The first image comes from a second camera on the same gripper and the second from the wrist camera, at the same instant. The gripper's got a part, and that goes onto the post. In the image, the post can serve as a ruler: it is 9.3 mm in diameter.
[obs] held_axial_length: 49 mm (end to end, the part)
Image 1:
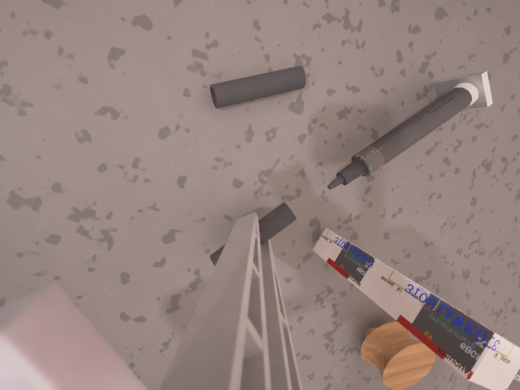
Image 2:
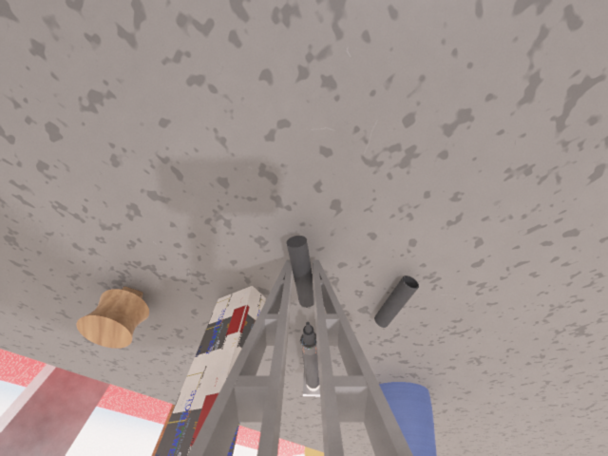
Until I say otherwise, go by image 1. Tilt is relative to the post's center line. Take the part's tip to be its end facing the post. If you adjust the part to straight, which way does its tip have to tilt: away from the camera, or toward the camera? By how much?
Away from the camera, 6 degrees

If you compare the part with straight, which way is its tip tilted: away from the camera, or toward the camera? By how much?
Toward the camera, 6 degrees

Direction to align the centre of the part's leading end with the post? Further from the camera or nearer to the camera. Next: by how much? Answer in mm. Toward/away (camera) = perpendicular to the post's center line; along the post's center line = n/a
0.5 mm nearer

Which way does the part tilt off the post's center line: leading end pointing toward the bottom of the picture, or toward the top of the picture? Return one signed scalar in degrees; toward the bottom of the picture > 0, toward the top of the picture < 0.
-2
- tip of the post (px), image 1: [328, 187]
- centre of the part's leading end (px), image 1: [290, 210]
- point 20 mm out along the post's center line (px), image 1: [300, 207]
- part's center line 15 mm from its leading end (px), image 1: [268, 226]
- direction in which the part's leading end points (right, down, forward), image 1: [0.81, -0.58, 0.06]
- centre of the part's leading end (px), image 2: [307, 300]
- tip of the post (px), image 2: [307, 323]
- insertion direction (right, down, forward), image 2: [0.06, 0.80, 0.59]
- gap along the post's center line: 25.7 mm
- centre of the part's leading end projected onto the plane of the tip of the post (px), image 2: [309, 321]
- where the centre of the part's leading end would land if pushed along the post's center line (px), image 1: [326, 185]

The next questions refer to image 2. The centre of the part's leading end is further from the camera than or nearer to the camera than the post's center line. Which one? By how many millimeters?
1.1 mm further
